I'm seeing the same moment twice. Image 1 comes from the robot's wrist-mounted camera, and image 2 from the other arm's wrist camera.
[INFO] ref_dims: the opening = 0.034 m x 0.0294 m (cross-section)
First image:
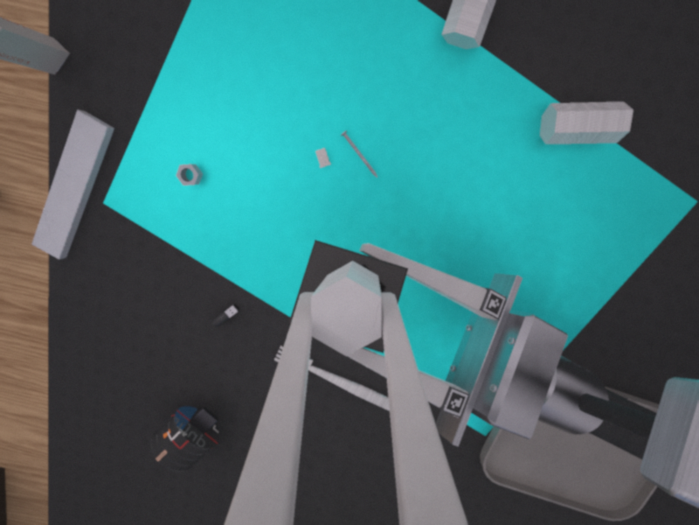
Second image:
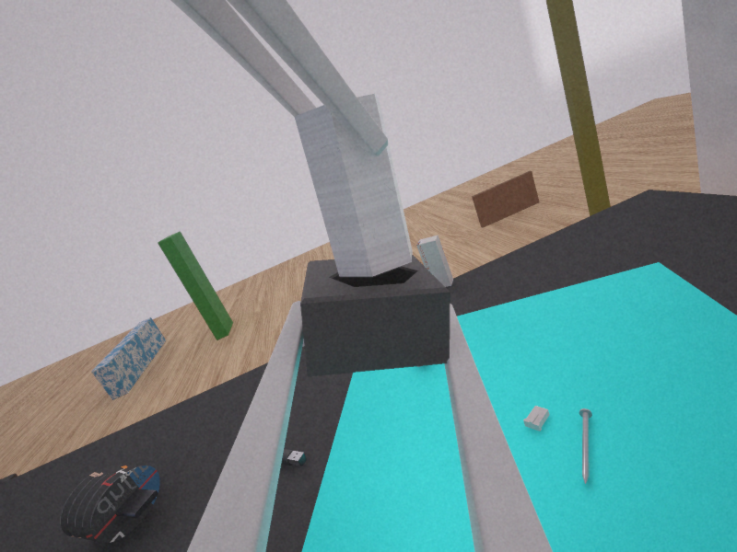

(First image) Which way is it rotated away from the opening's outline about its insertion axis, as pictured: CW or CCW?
CCW
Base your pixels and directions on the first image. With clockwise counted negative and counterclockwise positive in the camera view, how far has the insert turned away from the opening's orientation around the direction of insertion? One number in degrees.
+17°
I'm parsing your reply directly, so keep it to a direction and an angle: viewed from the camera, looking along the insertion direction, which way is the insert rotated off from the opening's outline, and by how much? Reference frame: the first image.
counterclockwise 17°
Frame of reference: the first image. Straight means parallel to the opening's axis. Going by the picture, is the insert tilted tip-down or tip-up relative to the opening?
tip-up
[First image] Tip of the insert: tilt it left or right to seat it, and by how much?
Left by 3°
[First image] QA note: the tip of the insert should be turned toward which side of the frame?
Left
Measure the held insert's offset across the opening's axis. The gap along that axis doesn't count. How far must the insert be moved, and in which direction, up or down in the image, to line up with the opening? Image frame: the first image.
2.3 mm down
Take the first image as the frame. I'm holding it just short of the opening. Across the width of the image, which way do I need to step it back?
To the right.
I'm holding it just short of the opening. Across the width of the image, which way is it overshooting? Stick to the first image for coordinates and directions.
To the left.
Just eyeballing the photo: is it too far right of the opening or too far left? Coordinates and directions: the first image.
It's too far left.
